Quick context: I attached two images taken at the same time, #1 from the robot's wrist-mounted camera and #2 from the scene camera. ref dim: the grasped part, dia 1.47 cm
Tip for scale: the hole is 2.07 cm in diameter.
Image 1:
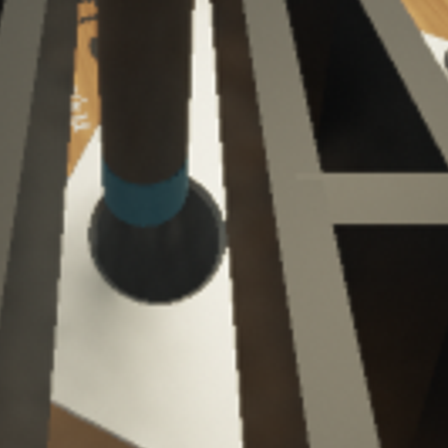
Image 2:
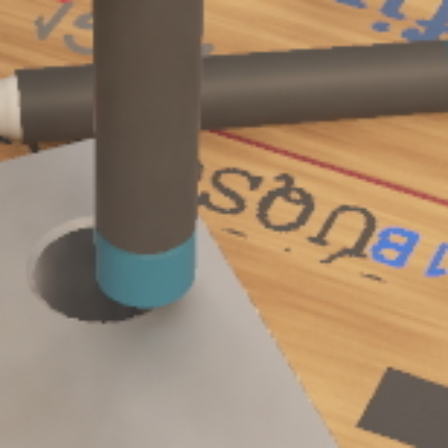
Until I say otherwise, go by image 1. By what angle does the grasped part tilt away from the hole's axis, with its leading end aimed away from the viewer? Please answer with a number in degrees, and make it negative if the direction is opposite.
0
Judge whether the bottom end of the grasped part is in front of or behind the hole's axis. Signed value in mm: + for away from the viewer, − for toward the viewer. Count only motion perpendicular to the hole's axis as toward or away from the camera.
6.7
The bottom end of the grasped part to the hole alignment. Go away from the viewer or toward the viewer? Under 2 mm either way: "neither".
toward
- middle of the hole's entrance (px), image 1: x=157, y=232
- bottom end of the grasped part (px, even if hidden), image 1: x=144, y=188
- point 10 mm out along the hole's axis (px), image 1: x=158, y=194
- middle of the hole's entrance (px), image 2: x=103, y=267
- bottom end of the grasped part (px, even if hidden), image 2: x=145, y=277
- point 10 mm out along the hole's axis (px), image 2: x=102, y=219
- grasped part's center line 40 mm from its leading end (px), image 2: x=147, y=68
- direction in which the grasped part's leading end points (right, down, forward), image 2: [-0.06, 0.73, 0.68]
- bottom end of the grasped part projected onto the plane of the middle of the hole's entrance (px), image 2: x=145, y=283
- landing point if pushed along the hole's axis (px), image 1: x=144, y=192
